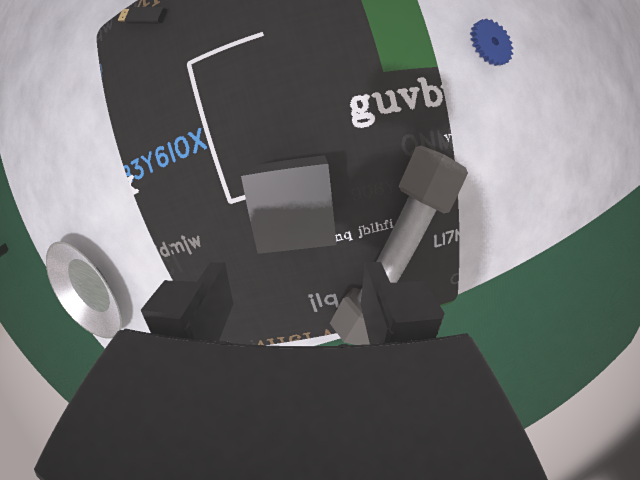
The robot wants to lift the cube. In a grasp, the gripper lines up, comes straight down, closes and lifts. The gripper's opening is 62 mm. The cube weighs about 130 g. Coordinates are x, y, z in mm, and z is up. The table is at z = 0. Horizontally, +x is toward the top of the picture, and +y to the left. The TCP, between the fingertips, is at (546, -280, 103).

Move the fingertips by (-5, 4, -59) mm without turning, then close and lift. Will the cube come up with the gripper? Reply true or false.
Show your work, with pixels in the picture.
Open fingertips: (249, 241) and (340, 241)
Their height above the table: 45 mm
Way in: clear.
The fingers overlap it by 7 mm from their tips.
Width at the pads: 52 mm
Once gripped, the pads press on it head-on.
Weight: about 130 g
Center of mass: (293, 200), 21 mm horizontally from the middle of where it's gripped
The pads can hold that.
Answer: true

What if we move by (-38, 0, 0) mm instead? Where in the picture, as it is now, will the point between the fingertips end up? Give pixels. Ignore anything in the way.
(298, 341)

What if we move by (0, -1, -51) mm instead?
(301, 239)

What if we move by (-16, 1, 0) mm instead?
(295, 310)

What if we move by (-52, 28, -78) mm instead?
(270, 283)
